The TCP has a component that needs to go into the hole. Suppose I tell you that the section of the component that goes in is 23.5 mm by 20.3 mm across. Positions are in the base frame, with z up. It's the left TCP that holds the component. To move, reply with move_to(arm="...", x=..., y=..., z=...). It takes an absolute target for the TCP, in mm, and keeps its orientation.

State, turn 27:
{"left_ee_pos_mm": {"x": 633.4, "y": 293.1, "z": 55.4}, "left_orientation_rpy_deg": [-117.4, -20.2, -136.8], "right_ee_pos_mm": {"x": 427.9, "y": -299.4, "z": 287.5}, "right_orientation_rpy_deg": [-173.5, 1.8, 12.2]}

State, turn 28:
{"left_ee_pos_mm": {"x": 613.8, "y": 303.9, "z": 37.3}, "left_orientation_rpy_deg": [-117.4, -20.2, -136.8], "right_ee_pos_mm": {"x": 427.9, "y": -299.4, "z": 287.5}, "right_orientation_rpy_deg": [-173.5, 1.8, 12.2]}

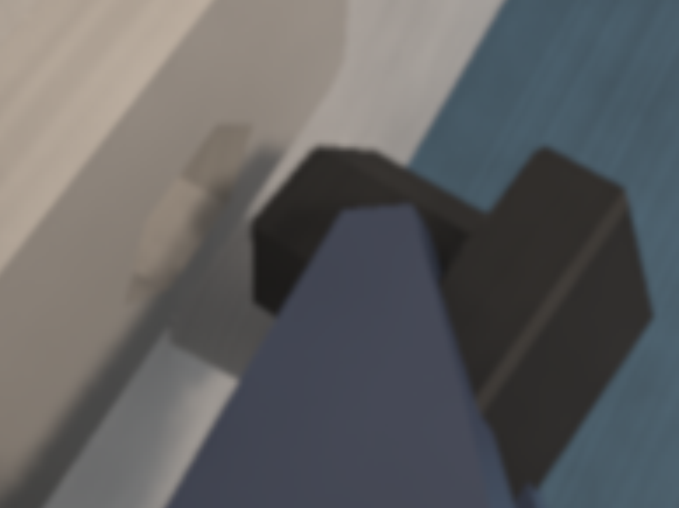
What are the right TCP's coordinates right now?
{"x": 427.9, "y": -299.4, "z": 287.5}
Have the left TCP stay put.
move_to(arm="left", x=613.8, y=303.9, z=37.3)
